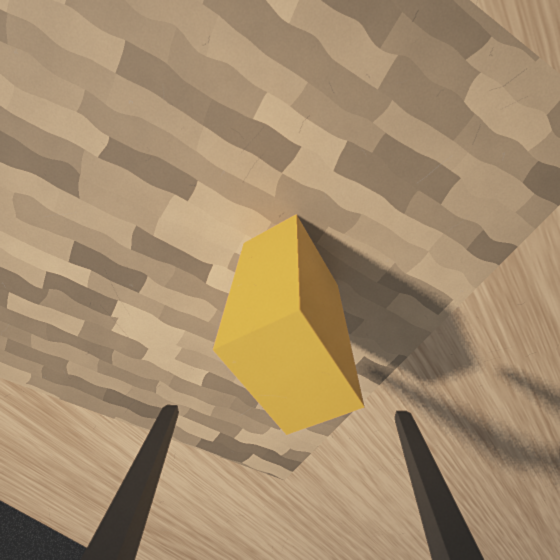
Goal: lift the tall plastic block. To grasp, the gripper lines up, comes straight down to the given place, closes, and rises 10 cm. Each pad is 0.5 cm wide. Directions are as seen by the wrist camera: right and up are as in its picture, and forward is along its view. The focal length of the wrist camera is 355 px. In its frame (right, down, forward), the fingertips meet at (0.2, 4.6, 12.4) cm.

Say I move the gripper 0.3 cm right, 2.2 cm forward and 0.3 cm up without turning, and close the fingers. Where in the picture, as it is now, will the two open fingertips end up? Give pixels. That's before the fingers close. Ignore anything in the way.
(201, 381) and (386, 385)

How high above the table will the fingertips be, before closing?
6.6 cm

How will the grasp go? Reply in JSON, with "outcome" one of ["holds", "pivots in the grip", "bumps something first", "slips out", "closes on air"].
{"outcome": "slips out"}
